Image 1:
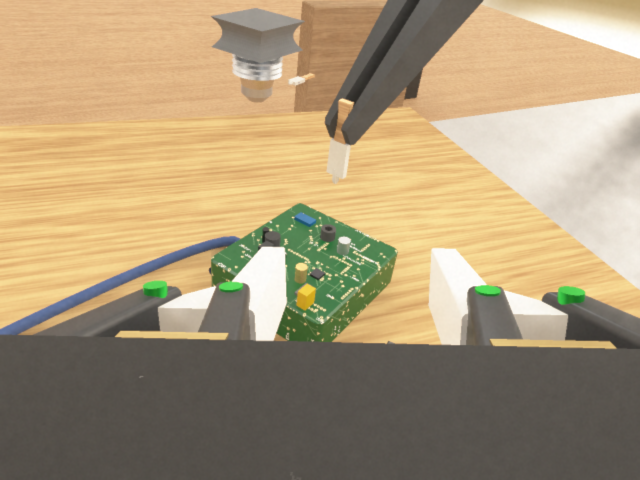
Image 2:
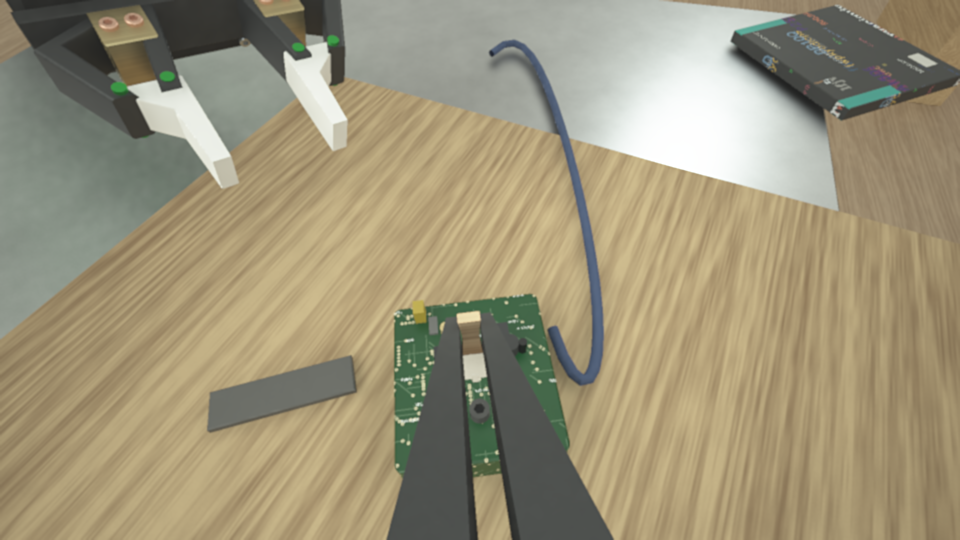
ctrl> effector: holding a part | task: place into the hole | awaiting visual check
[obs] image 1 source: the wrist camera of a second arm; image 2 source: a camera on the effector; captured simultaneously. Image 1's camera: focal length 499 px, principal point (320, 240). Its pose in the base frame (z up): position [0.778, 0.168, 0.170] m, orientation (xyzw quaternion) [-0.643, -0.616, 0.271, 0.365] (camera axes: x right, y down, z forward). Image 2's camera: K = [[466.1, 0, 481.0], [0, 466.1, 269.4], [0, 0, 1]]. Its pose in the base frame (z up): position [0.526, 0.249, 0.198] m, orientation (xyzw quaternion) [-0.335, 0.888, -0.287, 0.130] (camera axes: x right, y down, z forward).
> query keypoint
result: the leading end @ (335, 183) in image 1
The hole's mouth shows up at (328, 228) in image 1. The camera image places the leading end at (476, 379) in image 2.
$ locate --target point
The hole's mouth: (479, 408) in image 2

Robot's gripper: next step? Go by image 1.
It's lined up and straight, so guide it straight in.
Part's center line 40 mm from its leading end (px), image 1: (346, 101)
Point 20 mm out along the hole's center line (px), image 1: (333, 194)
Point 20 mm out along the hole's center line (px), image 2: (476, 387)
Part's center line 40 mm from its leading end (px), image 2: (468, 317)
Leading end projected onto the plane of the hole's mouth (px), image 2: (479, 408)
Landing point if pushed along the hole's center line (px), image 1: (328, 228)
